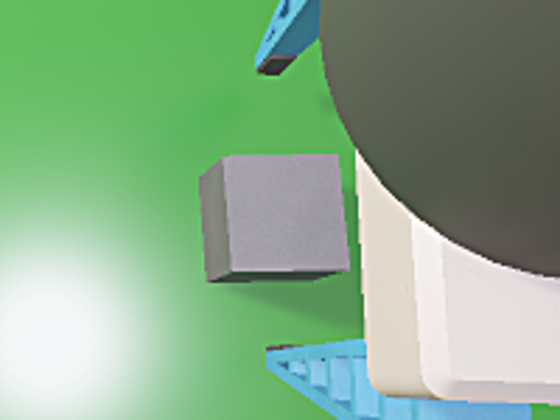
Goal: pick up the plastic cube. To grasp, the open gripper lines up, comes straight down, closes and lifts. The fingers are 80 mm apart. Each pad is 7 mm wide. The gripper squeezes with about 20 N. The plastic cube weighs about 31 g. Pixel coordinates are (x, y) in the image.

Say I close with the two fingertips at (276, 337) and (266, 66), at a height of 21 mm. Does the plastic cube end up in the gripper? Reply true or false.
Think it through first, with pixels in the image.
Way in: clear.
The fingers overlap it by 12 mm from their tips.
Width at the pads: 32 mm
Once gripped, the pads press on it head-on.
Weight: about 31 g
Center of mass: (269, 220), 1 mm horizontally from the middle of where it's gripped
The pads can hold that.
Answer: true
